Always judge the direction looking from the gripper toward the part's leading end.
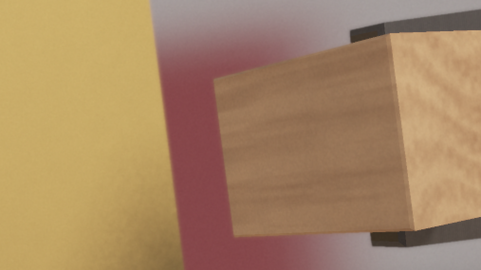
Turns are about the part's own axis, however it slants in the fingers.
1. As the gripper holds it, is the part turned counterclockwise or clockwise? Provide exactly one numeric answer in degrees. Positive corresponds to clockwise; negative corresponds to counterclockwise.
2
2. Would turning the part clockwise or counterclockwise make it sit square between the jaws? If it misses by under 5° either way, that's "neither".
neither
